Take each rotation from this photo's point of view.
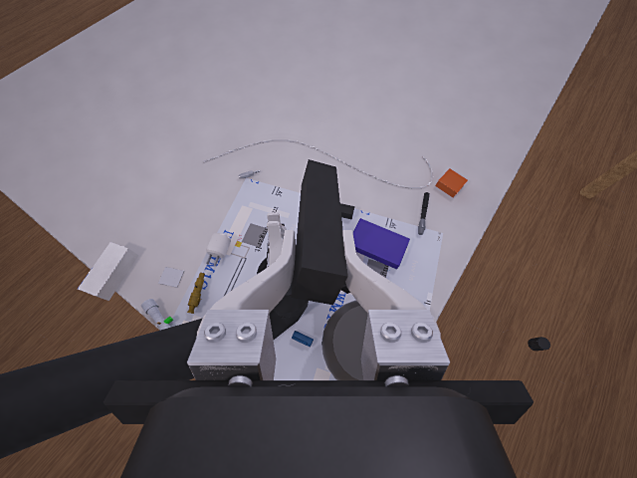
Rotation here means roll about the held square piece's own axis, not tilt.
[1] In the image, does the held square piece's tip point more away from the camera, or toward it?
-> away
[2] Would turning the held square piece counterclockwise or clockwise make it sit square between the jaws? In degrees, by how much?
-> 16 deg counterclockwise
